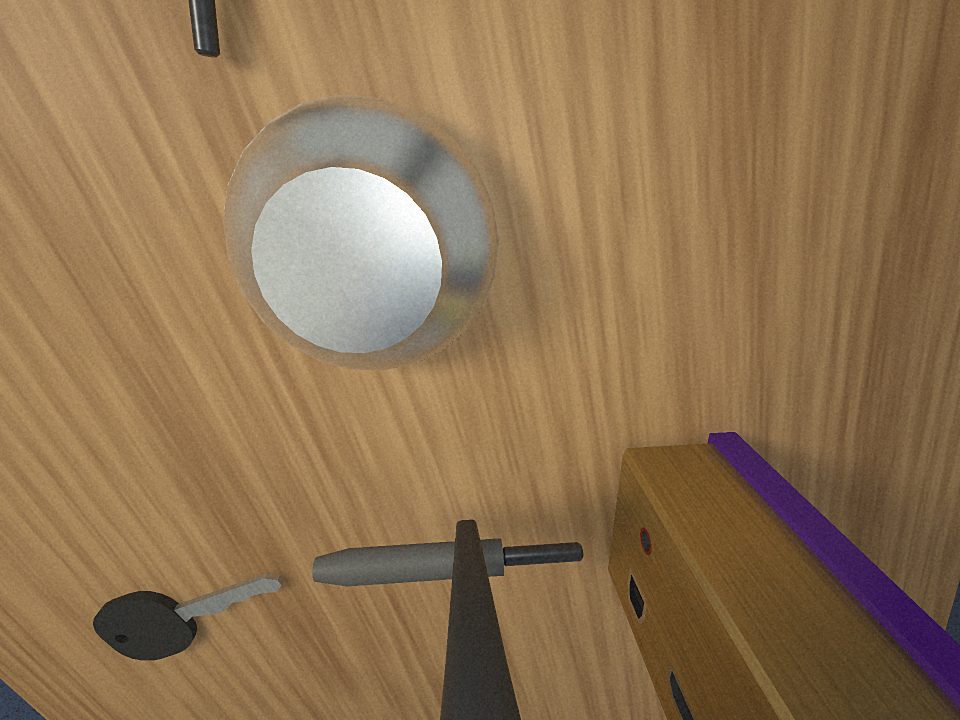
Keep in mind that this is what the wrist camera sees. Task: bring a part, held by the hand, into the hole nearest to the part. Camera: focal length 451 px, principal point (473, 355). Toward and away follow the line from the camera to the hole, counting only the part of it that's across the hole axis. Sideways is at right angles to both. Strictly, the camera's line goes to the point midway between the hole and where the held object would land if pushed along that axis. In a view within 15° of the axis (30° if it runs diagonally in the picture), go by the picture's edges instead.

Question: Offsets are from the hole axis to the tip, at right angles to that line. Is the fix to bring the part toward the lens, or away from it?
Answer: Away from the lens, 6 mm.
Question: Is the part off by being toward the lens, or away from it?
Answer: Toward the lens, 6 mm.
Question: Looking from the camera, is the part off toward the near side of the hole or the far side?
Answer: Near side
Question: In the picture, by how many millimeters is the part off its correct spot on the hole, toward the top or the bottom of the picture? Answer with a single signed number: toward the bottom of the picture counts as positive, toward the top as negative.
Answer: +1 mm
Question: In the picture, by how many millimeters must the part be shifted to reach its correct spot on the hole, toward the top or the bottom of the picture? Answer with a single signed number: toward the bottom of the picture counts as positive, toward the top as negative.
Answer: -1 mm
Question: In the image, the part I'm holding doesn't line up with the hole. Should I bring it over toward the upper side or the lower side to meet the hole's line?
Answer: upper
